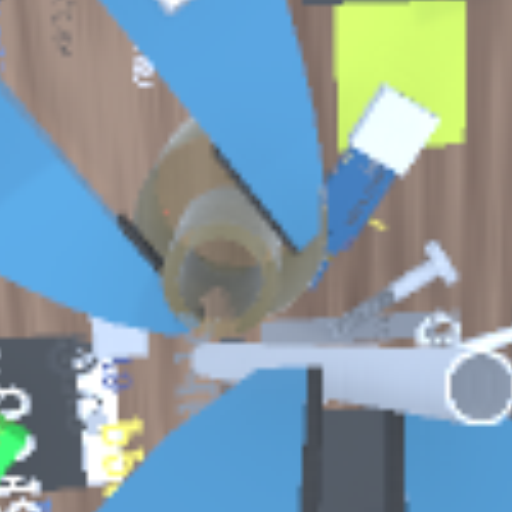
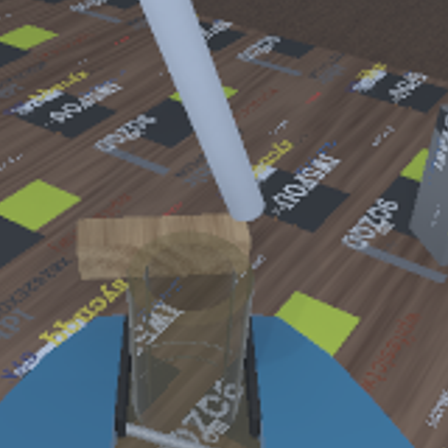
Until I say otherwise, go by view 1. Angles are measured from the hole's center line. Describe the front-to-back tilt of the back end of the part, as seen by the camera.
Leaning toward the camera
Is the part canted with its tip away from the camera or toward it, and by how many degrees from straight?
Tip away from the camera, 18°
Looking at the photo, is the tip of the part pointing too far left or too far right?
It's pointing too far left.
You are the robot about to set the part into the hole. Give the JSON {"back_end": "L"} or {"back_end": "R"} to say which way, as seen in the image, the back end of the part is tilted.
{"back_end": "R"}
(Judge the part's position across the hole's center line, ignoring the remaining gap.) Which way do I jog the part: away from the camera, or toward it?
toward
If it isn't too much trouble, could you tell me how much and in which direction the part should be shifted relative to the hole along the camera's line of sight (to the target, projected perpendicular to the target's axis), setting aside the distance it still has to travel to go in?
10.8 mm toward the camera
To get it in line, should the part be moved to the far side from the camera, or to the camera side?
To the camera side, 10.8 mm.
